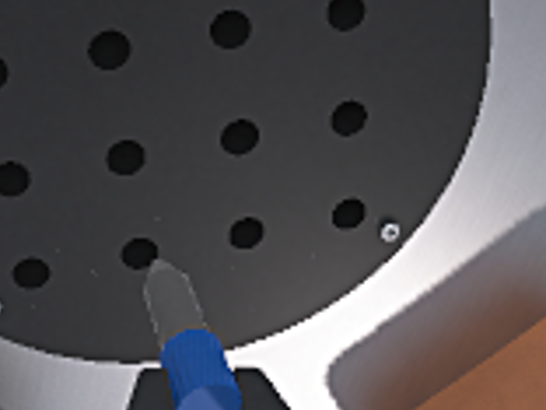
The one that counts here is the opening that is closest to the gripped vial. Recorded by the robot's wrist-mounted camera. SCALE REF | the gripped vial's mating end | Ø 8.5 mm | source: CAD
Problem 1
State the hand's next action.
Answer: It's lined up and straight, so push it straight in.
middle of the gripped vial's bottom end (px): [158, 263]
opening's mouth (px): [126, 158]
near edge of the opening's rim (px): [120, 141]
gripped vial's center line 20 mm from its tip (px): [181, 329]
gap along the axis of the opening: 0.0417 m
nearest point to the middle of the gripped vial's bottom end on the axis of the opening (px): [158, 263]
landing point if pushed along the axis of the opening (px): [126, 158]
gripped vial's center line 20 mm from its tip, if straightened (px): [177, 329]
